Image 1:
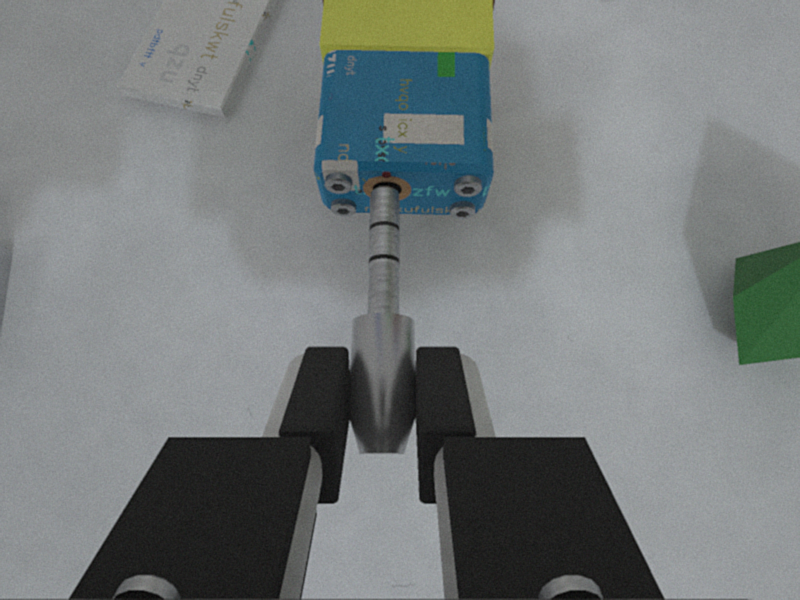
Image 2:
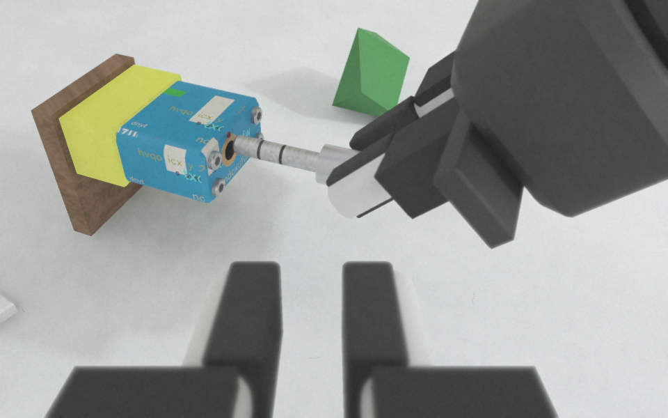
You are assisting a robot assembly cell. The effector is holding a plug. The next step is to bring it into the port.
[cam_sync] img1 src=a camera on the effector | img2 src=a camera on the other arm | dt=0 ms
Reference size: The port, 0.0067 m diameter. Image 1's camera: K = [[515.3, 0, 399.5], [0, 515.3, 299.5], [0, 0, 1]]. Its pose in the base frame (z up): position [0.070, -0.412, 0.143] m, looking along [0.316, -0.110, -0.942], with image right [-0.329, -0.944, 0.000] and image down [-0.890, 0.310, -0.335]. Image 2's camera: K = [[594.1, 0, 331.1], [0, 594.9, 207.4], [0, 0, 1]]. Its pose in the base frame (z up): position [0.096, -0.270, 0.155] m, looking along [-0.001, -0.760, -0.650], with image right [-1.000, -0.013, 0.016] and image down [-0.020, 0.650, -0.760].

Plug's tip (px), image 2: x=235, y=143
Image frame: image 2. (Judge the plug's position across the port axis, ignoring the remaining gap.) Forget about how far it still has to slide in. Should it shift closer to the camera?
No
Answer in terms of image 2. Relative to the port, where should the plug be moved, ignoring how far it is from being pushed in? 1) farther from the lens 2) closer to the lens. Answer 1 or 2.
1
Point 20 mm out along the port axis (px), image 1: x=383, y=270
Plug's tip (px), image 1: x=384, y=191
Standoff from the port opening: 2.7 mm
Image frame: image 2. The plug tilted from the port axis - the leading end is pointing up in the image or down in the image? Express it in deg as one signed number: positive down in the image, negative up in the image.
1
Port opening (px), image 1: x=387, y=189
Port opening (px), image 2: x=230, y=150
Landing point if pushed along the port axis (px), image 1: x=385, y=180
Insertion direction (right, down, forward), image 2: [-0.93, -0.25, 0.27]
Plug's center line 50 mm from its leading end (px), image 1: x=382, y=425
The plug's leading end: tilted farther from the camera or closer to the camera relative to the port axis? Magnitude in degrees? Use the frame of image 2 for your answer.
Closer, 1 degree
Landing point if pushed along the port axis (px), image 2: x=228, y=142
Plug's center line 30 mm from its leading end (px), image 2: x=322, y=163
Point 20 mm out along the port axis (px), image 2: x=285, y=164
